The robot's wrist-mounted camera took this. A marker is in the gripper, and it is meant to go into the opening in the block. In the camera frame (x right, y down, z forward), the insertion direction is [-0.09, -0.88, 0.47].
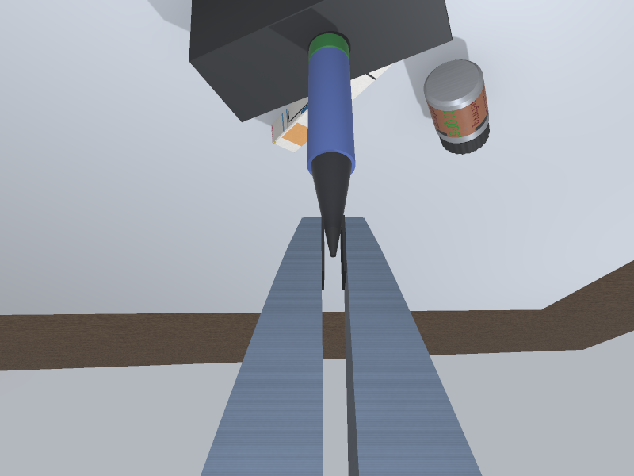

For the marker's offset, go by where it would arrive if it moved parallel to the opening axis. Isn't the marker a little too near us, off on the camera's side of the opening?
Yes

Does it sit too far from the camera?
No.

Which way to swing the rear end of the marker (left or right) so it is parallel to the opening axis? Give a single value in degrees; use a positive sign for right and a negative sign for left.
5

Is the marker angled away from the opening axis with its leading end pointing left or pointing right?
Right

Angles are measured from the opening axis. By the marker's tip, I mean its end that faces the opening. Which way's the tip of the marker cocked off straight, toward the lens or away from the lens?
Away

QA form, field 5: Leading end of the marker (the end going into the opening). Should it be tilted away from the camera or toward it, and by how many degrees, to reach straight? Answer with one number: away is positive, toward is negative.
-5°

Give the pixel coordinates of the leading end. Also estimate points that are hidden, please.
[328, 49]

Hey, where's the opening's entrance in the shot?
[329, 49]

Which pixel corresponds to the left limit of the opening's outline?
[307, 53]

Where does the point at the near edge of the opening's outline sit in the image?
[326, 31]

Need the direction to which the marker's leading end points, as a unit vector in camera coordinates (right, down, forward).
[0.00, -0.84, 0.54]

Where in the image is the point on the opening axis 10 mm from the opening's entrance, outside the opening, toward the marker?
[331, 66]

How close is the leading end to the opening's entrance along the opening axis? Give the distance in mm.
3.8 mm

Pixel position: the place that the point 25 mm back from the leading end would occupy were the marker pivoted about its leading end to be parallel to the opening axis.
[335, 95]

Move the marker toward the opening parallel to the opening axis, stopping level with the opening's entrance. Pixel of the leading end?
[327, 43]
